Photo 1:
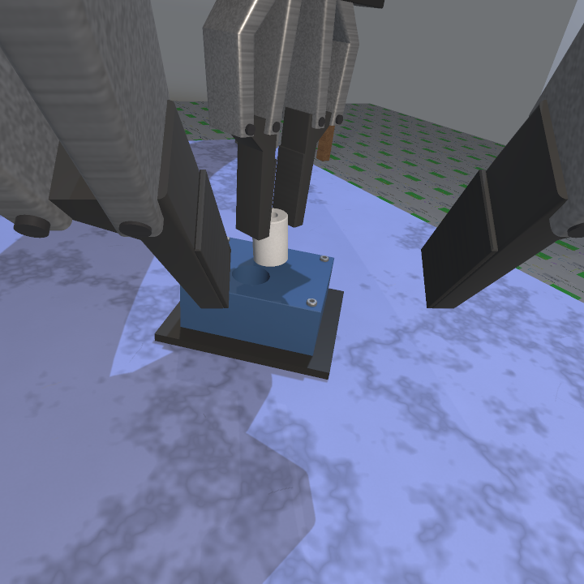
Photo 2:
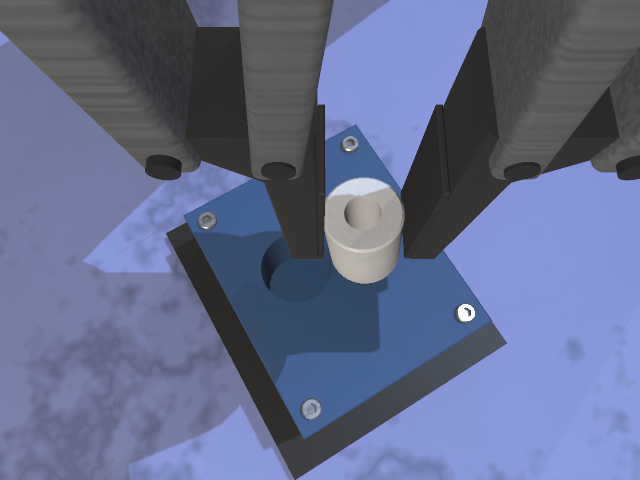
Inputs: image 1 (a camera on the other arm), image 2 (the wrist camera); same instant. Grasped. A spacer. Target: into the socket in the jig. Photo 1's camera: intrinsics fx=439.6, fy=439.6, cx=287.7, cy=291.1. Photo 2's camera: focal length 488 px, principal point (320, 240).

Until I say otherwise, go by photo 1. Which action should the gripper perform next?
Tilt the spacer's rear end 7 deg to the right, pivoting on its leading end. Move the spacer 10 mm to the left and 17 mm nearer to the camera. Then guide it straight in.
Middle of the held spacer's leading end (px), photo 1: (270, 257)
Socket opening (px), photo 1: (250, 274)
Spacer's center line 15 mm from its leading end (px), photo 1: (270, 233)
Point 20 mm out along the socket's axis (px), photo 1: (253, 240)
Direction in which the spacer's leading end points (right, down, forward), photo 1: [0.00, 0.83, 0.56]
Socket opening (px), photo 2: (296, 267)
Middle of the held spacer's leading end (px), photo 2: (364, 250)
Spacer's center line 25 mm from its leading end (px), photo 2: (362, 214)
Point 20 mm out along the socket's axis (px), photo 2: (292, 246)
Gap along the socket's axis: 2 mm
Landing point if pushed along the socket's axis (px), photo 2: (364, 252)
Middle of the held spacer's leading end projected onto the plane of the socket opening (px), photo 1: (270, 261)
